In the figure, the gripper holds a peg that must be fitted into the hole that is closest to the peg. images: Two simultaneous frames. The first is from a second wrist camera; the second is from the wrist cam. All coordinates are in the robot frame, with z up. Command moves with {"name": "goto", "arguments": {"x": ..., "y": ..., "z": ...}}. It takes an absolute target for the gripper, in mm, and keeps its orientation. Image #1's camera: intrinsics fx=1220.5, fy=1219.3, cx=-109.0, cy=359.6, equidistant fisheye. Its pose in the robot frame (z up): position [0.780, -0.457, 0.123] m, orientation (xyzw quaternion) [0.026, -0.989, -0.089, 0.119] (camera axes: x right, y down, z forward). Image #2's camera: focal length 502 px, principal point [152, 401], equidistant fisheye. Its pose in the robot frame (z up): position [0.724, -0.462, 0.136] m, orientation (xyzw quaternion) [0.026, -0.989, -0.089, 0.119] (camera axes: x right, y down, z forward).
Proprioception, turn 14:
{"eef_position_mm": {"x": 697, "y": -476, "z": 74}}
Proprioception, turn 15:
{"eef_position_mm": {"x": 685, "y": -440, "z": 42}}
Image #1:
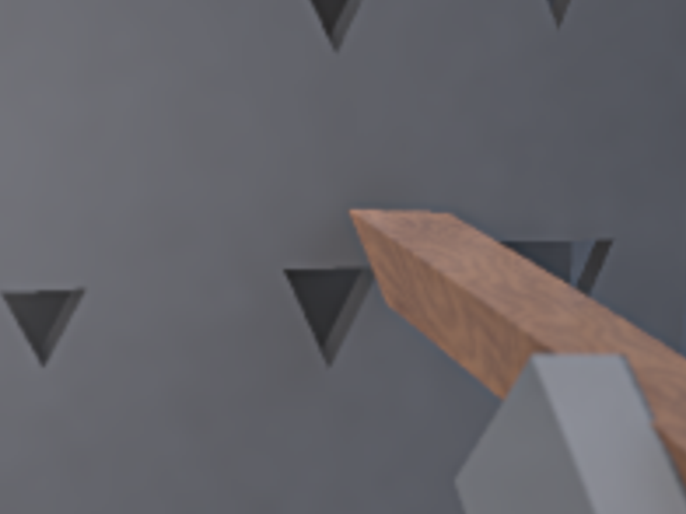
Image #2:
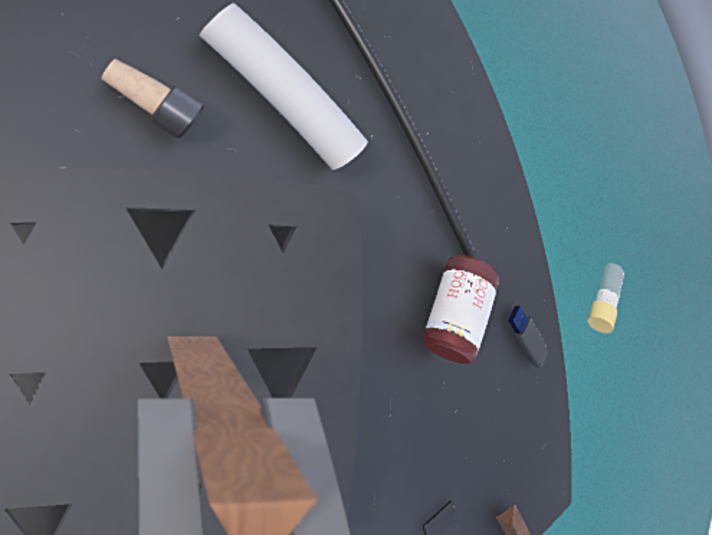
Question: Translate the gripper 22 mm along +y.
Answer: {"name": "goto", "arguments": {"x": 685, "y": -418, "z": 42}}

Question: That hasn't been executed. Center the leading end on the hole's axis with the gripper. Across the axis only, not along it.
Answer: {"name": "goto", "arguments": {"x": 693, "y": -431, "z": 42}}
